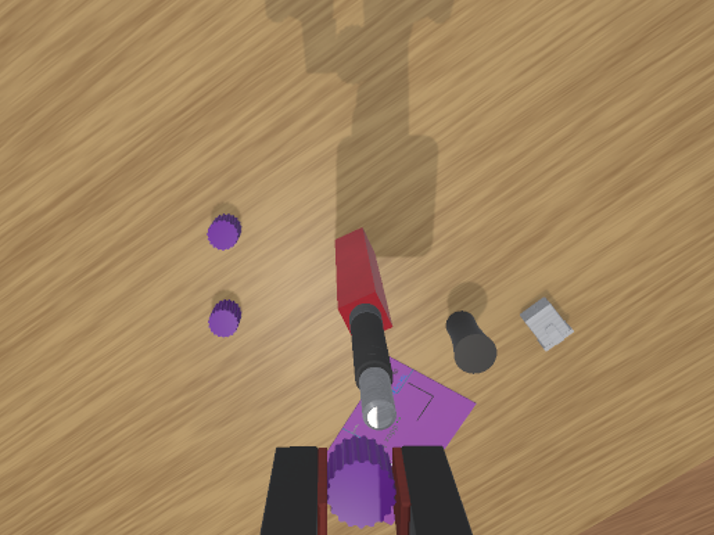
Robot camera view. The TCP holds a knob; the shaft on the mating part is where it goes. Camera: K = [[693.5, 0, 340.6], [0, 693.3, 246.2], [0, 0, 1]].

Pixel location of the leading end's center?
[358, 466]

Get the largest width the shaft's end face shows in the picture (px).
24 px

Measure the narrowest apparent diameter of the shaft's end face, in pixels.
22 px

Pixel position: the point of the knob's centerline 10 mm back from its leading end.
[360, 485]

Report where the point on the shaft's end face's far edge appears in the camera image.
[381, 428]

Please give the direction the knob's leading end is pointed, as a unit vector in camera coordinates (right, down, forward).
[-0.01, -0.09, 1.00]

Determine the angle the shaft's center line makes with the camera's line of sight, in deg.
29°

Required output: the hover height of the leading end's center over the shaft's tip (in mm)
22 mm

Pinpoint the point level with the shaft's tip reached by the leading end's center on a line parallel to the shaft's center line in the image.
[355, 419]

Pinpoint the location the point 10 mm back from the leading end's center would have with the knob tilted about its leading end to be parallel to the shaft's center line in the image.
[360, 492]

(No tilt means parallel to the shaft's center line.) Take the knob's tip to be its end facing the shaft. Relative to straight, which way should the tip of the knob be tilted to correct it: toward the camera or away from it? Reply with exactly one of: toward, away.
toward
